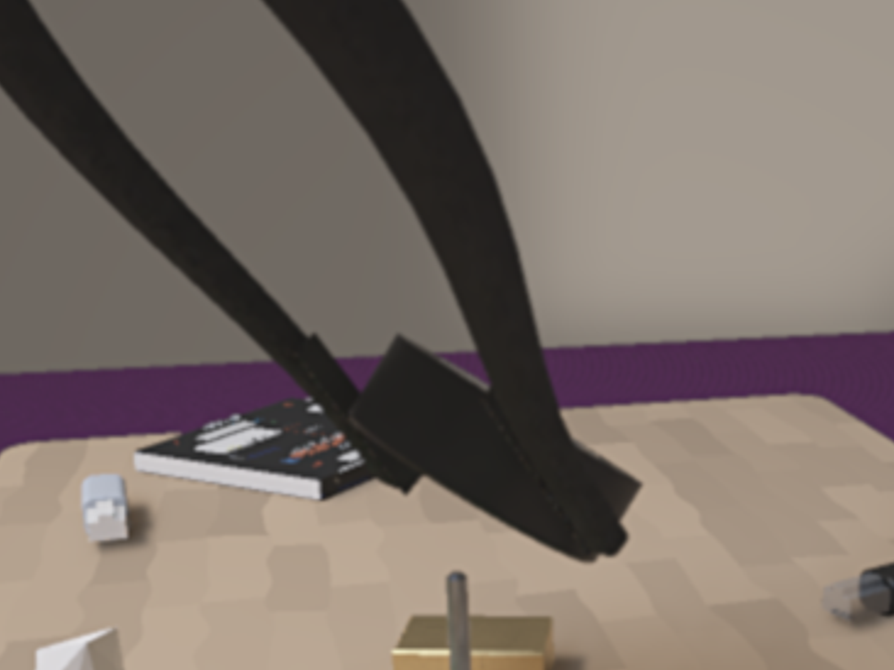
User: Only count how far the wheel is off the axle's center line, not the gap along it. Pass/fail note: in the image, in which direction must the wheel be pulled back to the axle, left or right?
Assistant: Left
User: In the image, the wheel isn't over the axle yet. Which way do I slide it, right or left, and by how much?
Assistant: Left, 3.2 mm
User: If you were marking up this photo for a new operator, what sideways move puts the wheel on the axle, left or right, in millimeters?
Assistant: Left, 3.2 mm
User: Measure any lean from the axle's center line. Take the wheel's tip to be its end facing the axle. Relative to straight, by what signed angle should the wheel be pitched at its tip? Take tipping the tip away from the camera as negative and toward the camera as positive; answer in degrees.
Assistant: -10.8°
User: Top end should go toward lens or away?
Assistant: toward
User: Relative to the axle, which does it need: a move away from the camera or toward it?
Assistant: toward
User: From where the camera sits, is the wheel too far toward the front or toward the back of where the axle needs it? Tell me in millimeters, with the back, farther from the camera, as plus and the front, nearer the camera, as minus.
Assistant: +2.8 mm
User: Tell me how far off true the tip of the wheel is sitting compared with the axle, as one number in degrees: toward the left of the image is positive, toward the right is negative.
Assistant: 33.3°
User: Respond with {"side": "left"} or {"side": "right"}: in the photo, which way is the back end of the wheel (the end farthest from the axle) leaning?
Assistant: {"side": "right"}
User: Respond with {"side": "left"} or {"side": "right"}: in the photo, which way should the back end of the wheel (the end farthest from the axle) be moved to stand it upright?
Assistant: {"side": "left"}
